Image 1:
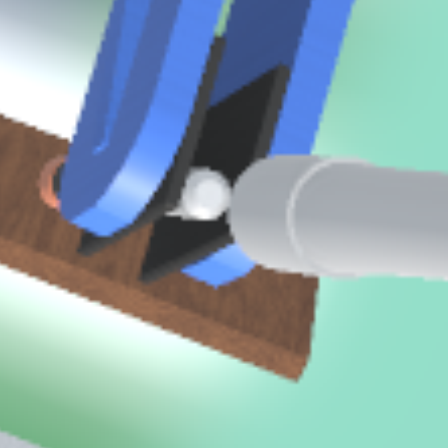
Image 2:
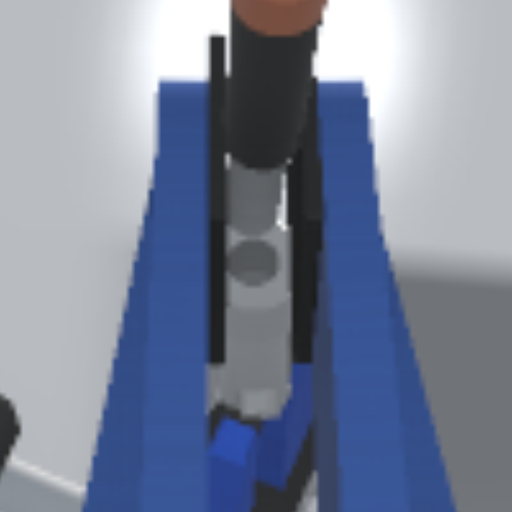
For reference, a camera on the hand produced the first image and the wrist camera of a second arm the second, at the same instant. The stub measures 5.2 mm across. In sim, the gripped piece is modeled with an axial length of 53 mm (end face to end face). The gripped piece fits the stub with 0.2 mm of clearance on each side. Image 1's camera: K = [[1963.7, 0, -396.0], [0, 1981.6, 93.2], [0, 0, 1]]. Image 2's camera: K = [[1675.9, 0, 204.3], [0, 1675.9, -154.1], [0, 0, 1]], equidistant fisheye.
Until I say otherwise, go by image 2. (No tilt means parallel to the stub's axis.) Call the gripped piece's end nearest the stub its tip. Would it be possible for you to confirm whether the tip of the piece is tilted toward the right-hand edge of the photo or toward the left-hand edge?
It is tilted toward the left-hand edge.
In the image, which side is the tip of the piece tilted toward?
Left
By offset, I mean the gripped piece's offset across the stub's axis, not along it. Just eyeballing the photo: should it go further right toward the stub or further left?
It should go further left.
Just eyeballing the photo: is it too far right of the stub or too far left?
It's too far right.
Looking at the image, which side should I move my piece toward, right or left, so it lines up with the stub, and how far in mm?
Left, 0.8 mm
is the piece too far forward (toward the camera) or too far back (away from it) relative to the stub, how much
too far back, 1.0 mm
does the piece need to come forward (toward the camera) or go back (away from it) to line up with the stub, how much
forward, 1.0 mm
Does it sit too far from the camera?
Yes.
